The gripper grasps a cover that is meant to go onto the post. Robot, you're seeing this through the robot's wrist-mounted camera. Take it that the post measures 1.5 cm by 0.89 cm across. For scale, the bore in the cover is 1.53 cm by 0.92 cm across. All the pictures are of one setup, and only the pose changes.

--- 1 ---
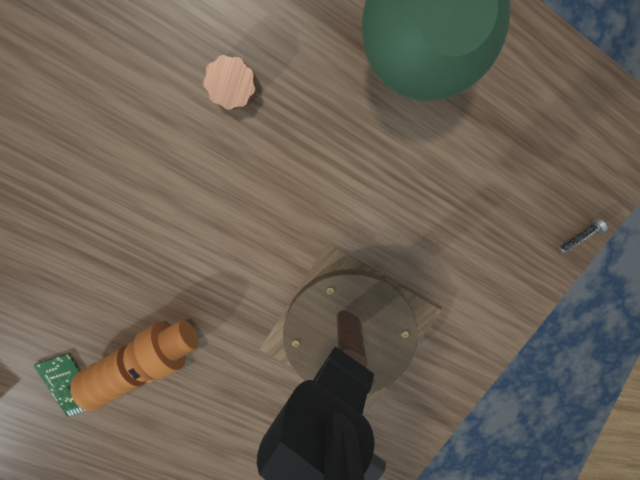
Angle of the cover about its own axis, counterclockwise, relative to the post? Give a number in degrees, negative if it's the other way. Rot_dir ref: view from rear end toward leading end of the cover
0

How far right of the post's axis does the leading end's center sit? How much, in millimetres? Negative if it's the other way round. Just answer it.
-3.7

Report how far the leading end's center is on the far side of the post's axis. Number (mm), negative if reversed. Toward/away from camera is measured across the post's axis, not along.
-2.7
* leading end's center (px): [345, 373]
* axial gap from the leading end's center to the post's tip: 14.2 mm

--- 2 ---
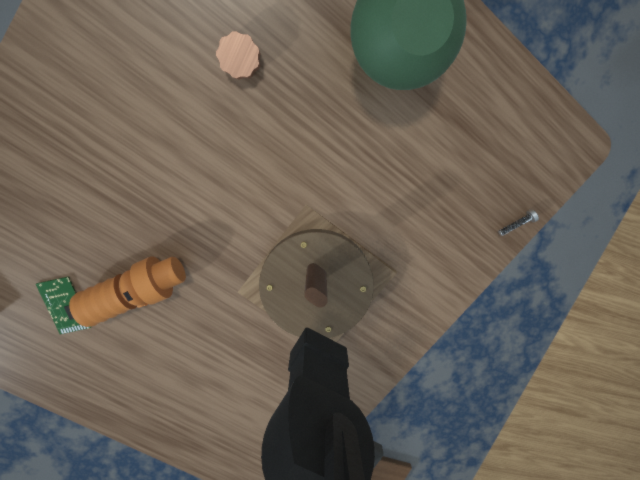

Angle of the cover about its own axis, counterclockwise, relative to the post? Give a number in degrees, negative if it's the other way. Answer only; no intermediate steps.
+8

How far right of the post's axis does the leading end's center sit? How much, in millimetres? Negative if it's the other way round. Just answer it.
+1.7

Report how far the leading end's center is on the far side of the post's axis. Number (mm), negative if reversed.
+0.5
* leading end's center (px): [318, 350]
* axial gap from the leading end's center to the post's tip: 58.3 mm

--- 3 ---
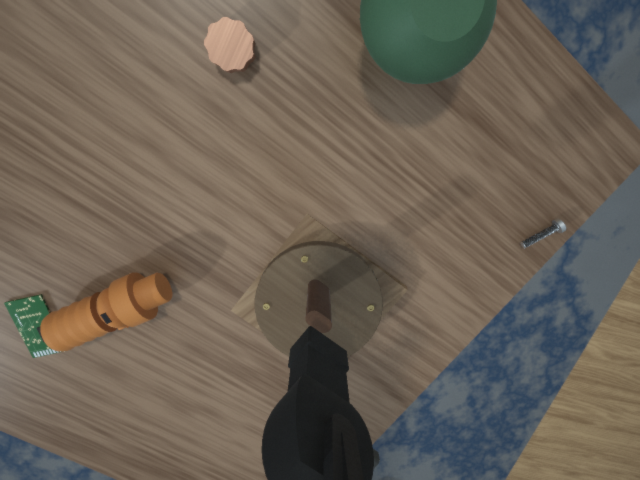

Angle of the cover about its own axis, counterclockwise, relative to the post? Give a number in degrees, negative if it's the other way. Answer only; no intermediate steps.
0

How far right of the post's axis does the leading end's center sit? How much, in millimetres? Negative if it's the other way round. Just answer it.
0.0

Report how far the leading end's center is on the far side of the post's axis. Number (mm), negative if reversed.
0.0
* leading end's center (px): [318, 350]
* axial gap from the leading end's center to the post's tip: 27.8 mm

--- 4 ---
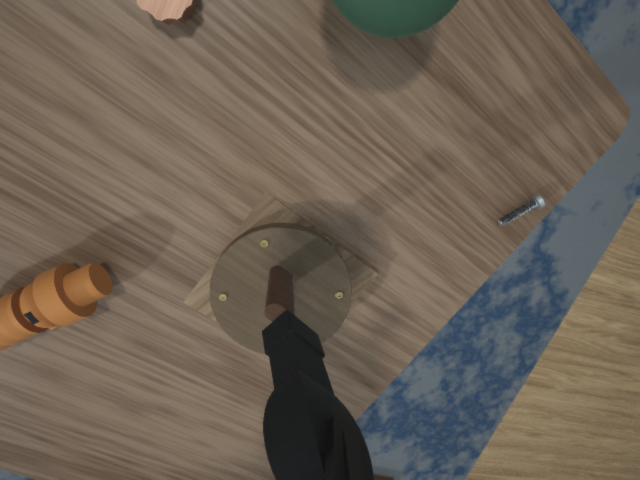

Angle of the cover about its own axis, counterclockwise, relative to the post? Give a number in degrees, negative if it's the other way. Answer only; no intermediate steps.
-11

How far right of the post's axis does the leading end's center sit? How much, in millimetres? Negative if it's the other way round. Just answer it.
+4.8

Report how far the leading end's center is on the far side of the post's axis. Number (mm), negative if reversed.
+3.1
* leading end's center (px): [290, 333]
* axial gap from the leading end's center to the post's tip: 9.9 mm
